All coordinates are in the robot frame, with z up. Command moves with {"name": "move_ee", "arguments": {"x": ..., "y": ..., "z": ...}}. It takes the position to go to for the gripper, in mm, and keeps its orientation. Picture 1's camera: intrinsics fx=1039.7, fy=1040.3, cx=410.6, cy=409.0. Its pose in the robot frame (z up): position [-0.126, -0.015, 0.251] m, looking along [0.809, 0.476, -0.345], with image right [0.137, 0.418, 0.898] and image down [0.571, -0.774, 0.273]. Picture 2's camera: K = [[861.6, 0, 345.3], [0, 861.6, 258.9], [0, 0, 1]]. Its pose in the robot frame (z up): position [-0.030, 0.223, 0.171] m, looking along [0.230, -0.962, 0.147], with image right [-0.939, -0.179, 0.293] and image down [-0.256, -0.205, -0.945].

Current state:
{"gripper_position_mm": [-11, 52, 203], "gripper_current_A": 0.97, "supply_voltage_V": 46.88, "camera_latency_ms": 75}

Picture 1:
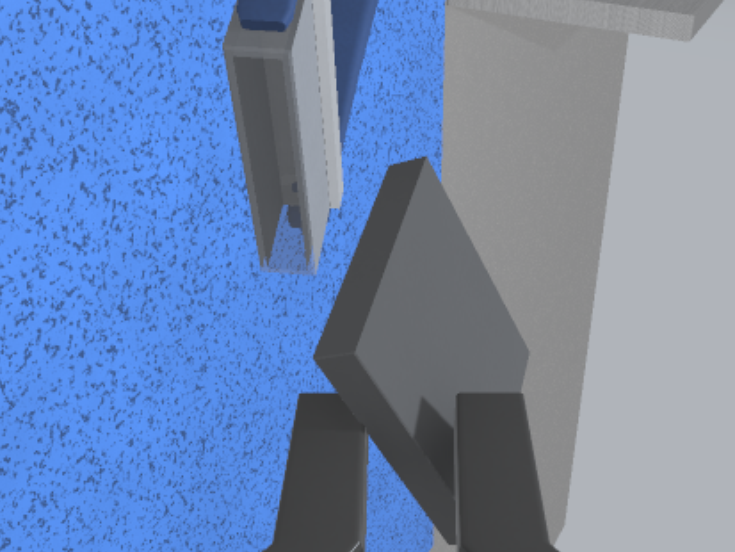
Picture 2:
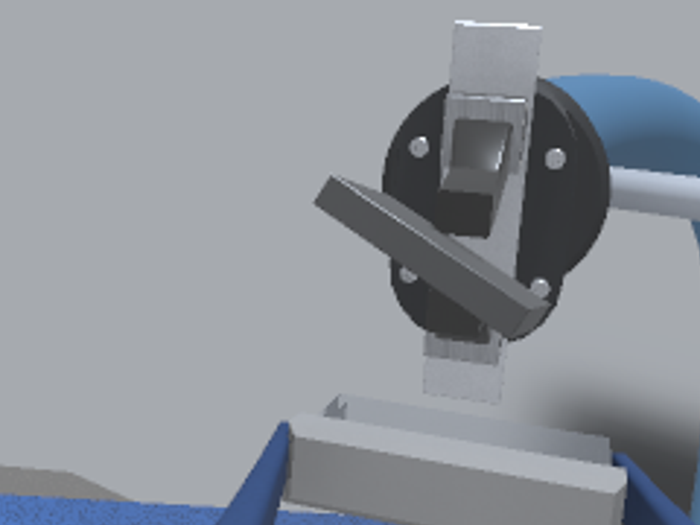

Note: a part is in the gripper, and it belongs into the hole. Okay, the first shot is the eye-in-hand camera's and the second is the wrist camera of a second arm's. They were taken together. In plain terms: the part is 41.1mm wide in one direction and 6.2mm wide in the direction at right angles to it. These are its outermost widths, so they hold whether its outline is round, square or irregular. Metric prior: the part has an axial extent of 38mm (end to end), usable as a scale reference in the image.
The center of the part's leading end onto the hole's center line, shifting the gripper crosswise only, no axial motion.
{"name": "move_ee", "arguments": {"x": -27, "y": 43, "z": 177}}
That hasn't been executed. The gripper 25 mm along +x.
{"name": "move_ee", "arguments": {"x": 14, "y": 52, "z": 203}}
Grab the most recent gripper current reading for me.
0.97 A
